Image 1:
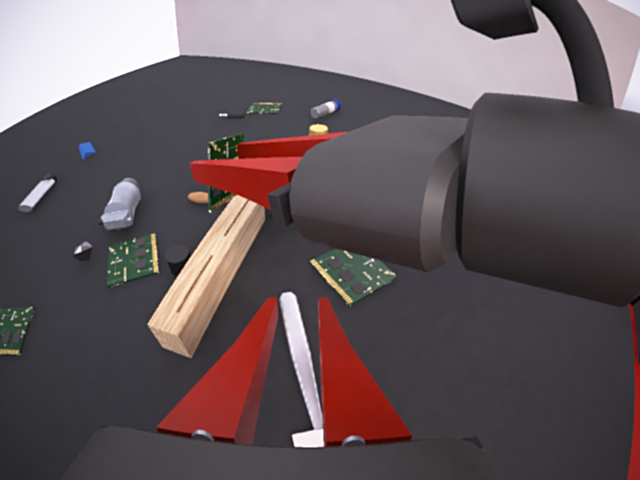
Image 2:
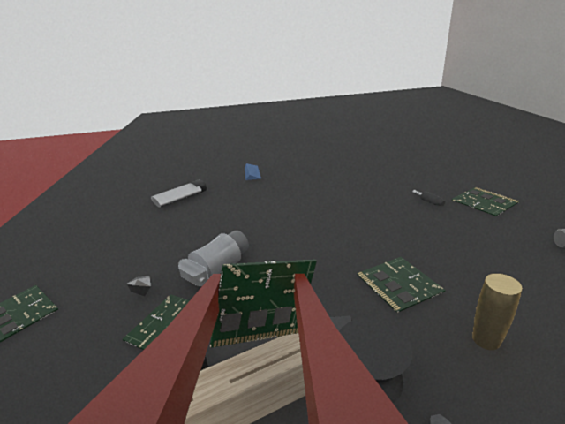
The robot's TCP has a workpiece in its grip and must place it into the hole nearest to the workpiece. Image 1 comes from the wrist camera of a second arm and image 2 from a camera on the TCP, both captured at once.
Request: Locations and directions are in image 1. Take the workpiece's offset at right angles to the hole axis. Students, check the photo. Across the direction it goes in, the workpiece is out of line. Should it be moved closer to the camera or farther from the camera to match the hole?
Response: Farther
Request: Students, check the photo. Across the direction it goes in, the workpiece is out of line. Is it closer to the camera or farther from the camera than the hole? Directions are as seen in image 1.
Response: Closer
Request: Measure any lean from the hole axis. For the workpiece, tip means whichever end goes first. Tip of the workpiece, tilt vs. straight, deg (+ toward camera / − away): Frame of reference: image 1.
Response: 15°
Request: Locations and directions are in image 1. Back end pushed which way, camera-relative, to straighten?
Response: Toward the camera.
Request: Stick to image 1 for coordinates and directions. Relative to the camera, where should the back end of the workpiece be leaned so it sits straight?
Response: Toward the camera
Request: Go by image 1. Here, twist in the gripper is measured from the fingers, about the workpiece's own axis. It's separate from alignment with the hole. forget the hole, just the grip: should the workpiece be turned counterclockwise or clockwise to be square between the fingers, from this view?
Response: clockwise
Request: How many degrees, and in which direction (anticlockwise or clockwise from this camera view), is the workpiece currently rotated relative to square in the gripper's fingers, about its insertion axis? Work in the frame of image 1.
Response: 24°, anticlockwise
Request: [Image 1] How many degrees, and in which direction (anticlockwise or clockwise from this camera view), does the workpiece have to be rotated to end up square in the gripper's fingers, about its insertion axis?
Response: 24°, clockwise
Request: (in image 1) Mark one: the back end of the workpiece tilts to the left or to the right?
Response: right
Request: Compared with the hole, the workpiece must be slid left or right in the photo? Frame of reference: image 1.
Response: Right
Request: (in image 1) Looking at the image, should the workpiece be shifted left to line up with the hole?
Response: No
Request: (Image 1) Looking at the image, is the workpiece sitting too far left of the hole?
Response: Yes
